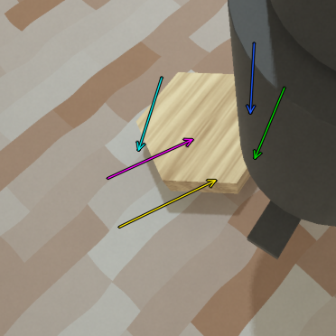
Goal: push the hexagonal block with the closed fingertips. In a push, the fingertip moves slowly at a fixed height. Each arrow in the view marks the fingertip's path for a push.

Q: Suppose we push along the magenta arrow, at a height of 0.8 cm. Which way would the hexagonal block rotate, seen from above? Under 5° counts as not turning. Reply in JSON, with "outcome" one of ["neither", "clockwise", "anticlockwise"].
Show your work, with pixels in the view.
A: The push goes from (107, 178) to (192, 139).
In the view, it goes mostly right.
The center of mass is at (207, 131).
The push's line passes through the center of mass.
Pushing right, through the center of mass, slides it with almost no turn.
Answer: {"outcome": "neither"}
